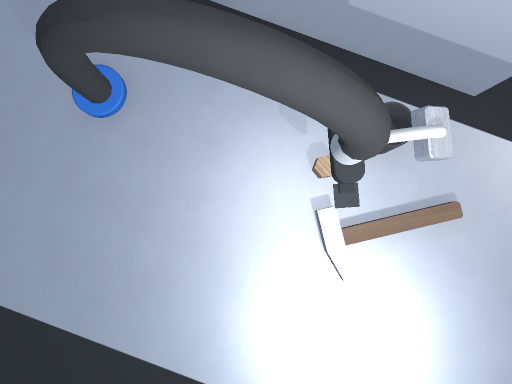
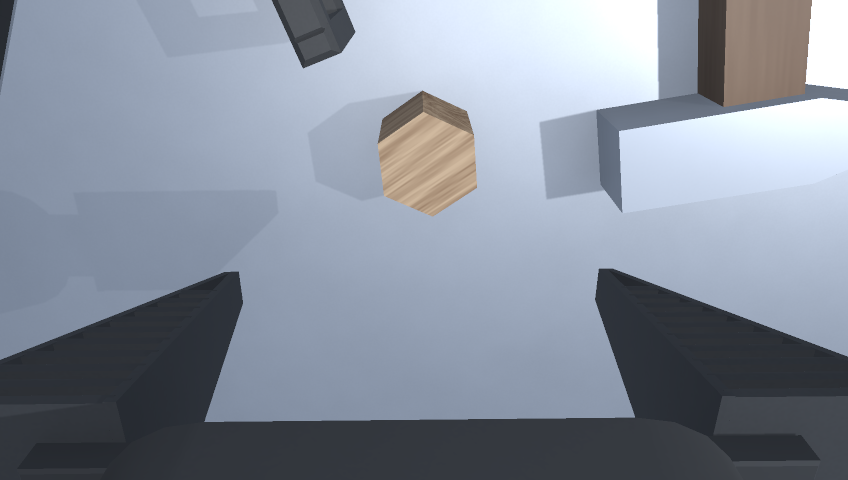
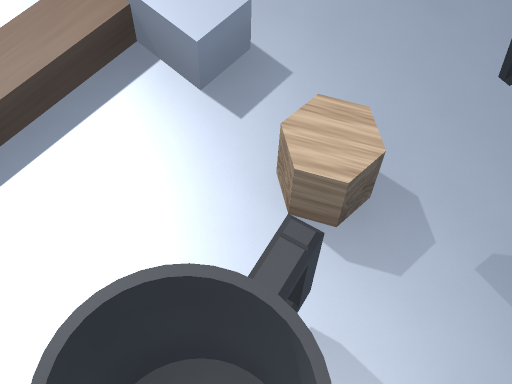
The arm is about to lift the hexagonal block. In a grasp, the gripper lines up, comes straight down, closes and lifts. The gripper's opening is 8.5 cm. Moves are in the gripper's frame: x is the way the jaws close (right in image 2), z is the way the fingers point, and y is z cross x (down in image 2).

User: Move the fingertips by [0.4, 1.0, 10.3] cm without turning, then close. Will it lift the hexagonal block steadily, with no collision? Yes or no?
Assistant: Yes

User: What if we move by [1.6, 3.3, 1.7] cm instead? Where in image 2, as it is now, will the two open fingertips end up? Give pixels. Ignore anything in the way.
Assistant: [327, 358] and [626, 356]
